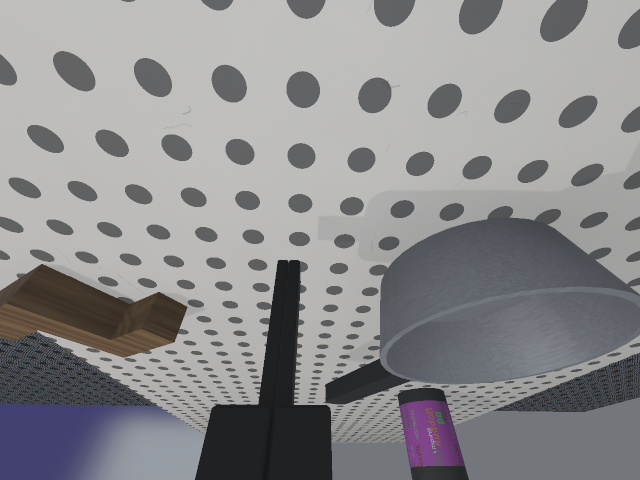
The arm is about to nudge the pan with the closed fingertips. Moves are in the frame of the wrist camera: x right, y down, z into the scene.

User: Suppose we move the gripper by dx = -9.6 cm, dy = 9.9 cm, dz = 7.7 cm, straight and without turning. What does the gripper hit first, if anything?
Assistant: Nothing

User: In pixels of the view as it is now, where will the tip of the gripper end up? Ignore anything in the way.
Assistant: [170, 393]

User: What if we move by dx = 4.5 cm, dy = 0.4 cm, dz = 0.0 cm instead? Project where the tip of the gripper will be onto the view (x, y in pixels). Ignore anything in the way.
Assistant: [391, 279]

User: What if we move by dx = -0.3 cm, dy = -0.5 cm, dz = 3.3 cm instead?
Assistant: [292, 254]

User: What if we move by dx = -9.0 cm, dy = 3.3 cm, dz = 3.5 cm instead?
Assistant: [141, 319]

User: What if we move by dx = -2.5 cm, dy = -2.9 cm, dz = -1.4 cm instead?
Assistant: [222, 200]

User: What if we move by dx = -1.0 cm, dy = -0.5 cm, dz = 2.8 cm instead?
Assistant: [276, 254]
